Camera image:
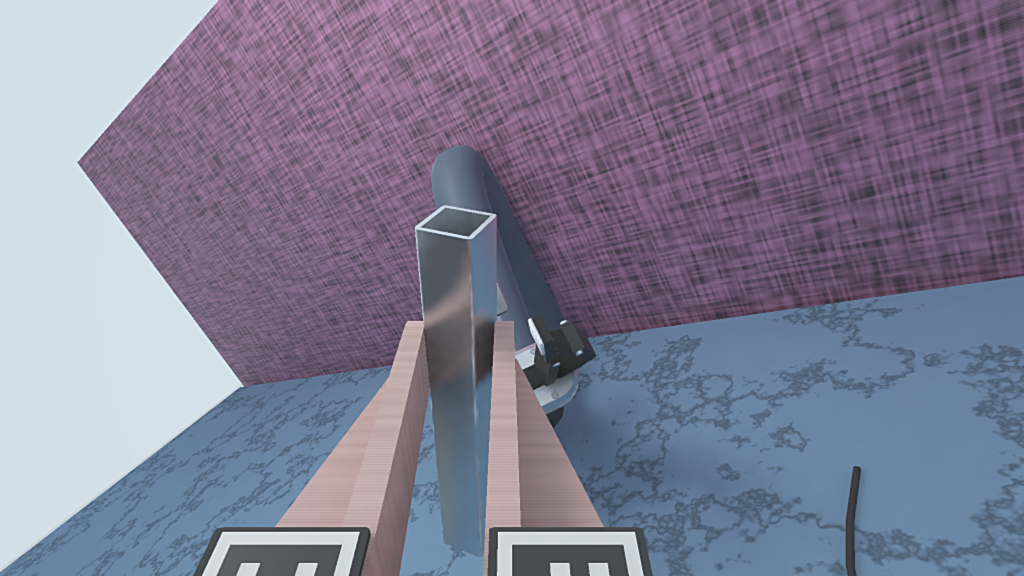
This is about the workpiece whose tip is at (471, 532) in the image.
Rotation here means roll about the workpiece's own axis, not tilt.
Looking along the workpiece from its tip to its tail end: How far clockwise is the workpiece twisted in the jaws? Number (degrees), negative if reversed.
-22
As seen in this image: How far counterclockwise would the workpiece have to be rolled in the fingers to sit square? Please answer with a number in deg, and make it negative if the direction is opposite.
22
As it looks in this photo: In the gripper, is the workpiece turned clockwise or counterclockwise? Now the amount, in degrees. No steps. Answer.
22° clockwise
